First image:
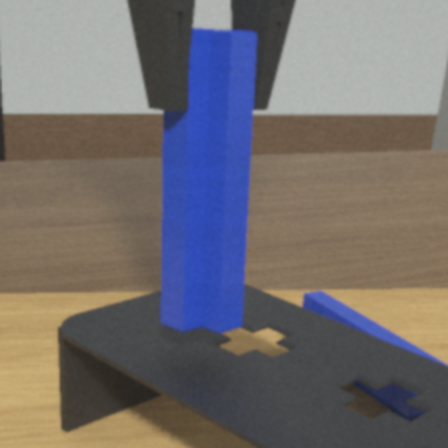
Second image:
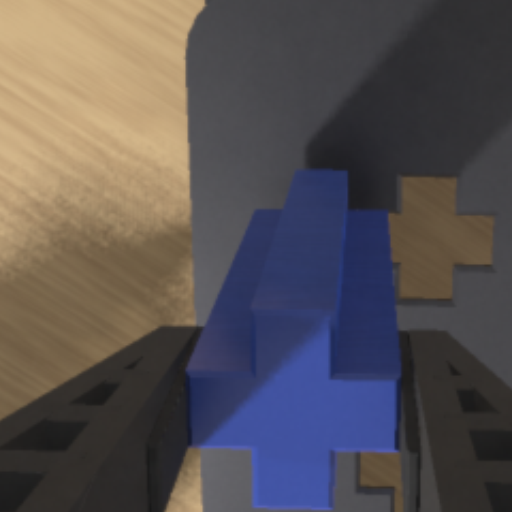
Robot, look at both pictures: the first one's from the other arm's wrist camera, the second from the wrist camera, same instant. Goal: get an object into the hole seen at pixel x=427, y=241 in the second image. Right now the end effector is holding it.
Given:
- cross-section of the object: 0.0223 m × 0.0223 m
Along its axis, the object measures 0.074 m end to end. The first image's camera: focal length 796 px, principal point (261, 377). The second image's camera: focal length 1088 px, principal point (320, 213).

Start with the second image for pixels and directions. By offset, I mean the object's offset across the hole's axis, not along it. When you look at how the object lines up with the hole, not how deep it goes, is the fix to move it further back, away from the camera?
Yes
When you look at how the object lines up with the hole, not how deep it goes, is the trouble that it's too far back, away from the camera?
No
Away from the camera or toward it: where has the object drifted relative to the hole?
Toward it
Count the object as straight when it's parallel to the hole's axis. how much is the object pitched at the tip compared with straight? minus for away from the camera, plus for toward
-4.4°
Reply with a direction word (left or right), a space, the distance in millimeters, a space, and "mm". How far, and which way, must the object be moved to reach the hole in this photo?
right 18 mm
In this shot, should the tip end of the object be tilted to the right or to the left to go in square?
It should be tilted to the right.
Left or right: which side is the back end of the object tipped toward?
Right
